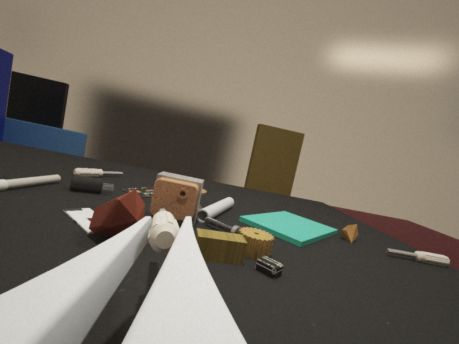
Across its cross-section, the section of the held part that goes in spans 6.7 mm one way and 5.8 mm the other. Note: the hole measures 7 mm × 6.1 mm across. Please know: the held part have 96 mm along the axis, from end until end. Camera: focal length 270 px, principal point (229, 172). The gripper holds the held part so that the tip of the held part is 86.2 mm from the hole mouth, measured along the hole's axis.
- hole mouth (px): (182, 193)
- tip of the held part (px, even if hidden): (162, 212)
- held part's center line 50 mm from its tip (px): (163, 222)
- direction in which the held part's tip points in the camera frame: [-0.25, 0.01, 0.97]
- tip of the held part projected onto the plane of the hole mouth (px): (180, 193)
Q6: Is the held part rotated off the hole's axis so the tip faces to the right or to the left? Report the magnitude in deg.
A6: left, 14 deg
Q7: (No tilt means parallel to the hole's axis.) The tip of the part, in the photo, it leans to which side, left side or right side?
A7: left
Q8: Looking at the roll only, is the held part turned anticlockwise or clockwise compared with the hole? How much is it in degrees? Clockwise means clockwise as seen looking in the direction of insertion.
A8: Unclear from this view: somewhere between 4 deg anticlockwise and 44 deg anticlockwise. I'd look again from closer, or from another side.
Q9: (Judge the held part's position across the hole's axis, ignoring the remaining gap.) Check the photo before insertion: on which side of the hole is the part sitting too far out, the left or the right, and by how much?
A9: The left, 2.9 mm
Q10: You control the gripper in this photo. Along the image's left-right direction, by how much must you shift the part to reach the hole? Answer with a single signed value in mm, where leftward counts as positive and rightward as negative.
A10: -2.9 mm
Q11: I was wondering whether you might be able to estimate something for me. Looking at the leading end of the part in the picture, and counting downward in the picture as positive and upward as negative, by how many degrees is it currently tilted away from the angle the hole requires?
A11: +6°
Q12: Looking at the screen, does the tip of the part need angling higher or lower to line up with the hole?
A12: Higher
